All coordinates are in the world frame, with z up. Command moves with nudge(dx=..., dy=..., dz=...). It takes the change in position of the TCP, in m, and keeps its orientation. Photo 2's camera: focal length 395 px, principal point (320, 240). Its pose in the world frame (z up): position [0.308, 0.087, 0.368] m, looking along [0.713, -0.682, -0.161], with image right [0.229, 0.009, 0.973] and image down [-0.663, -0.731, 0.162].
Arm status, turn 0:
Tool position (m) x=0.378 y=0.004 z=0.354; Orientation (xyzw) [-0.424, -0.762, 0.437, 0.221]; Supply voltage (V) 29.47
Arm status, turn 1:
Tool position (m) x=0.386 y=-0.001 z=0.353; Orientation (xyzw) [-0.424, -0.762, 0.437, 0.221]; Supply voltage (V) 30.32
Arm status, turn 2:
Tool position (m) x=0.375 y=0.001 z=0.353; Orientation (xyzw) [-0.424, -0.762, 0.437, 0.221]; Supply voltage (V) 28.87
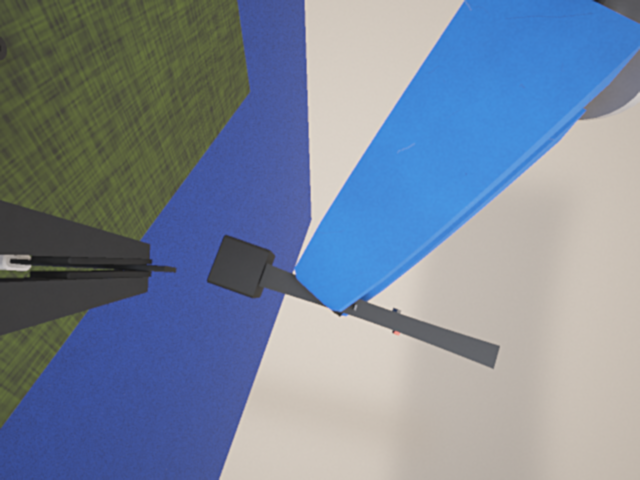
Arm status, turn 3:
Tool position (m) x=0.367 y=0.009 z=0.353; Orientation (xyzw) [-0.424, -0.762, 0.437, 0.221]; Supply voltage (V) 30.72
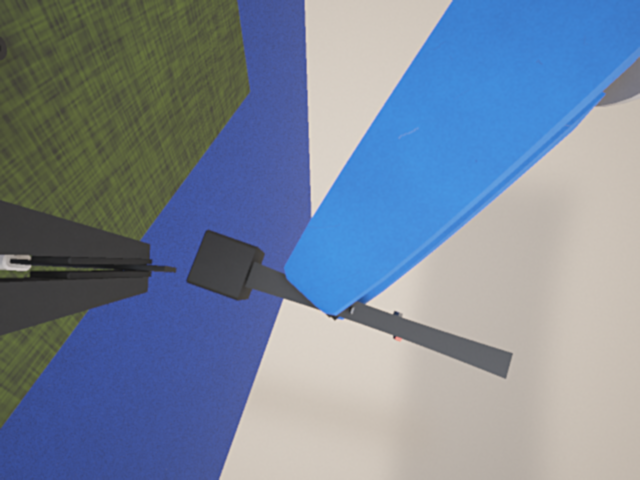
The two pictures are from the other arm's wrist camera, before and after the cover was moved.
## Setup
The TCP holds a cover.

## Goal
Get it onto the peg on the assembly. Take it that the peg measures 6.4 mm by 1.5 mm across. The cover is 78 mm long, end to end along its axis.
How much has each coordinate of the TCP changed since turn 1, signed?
x=-0.019 y=0.010 z=0.000

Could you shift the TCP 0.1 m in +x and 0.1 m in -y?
nudge(dx=0.100, dy=-0.100, dz=0.000)

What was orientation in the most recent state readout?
[-0.424, -0.762, 0.437, 0.221]
